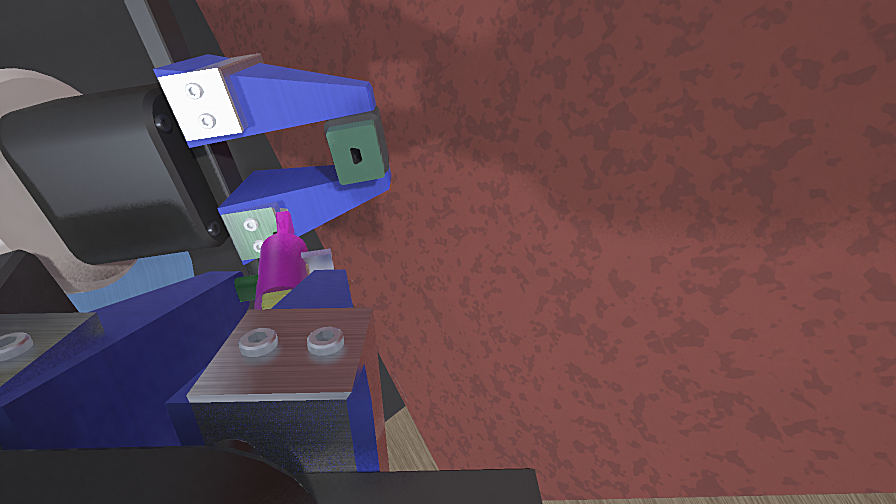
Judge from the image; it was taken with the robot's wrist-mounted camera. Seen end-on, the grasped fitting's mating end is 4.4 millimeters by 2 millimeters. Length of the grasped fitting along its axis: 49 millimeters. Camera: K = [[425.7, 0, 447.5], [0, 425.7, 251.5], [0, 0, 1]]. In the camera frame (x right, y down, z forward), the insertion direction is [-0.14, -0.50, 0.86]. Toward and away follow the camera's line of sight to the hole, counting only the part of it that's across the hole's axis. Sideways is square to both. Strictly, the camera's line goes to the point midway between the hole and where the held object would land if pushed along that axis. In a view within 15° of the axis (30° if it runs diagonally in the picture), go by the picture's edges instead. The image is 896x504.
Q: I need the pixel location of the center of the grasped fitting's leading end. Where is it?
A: (285, 213)
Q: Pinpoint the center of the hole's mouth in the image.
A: (356, 155)
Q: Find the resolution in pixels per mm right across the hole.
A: 3.5
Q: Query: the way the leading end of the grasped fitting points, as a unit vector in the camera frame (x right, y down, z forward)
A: [-0.28, -0.57, 0.77]
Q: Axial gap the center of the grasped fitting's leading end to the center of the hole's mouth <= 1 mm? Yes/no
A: no
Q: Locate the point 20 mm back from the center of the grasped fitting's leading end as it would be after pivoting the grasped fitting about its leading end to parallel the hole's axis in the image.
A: (270, 248)
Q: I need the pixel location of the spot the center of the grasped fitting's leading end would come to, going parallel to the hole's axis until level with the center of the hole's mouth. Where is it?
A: (292, 199)
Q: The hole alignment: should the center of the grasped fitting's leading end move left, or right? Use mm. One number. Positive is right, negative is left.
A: 13.8
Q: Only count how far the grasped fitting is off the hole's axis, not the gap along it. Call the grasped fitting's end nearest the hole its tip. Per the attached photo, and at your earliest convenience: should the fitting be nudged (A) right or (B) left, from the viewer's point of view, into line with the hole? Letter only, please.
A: A
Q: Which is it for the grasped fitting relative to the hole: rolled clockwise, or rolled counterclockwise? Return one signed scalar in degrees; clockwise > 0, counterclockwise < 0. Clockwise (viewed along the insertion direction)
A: 8
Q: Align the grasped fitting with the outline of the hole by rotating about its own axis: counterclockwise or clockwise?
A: counterclockwise
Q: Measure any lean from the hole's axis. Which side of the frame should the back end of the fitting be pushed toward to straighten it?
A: Left
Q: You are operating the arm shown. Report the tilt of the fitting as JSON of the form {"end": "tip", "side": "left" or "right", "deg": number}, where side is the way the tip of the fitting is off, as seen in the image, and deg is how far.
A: {"end": "tip", "side": "left", "deg": 10}
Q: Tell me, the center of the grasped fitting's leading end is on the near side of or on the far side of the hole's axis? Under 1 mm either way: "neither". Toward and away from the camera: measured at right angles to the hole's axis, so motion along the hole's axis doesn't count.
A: far side
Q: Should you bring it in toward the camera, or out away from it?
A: In toward the camera
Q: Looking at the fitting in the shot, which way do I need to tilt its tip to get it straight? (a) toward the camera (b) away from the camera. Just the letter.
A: b
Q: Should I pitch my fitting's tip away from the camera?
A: Yes.
